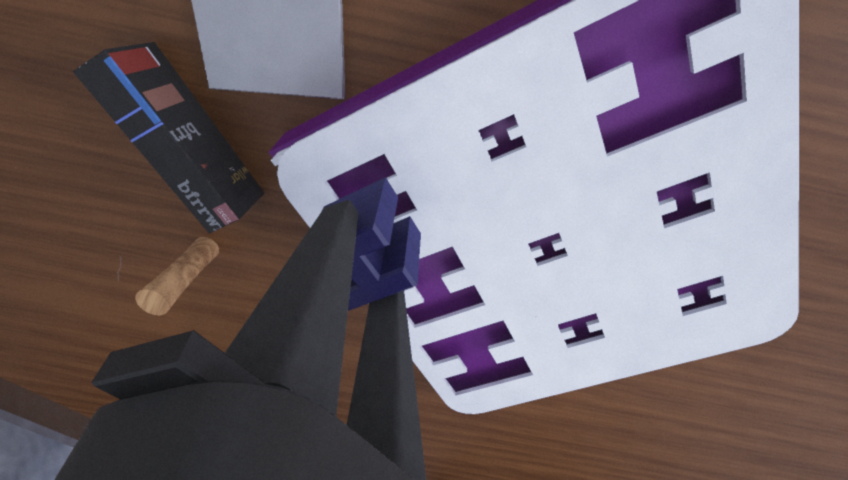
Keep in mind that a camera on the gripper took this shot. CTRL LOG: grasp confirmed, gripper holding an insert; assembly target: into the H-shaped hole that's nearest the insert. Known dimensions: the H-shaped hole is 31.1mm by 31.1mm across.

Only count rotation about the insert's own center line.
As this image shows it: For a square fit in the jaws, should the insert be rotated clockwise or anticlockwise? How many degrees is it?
6 degrees clockwise

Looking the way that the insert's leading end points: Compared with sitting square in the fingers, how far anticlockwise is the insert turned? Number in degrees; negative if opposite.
6

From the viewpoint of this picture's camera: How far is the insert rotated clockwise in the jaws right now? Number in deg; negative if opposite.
-6
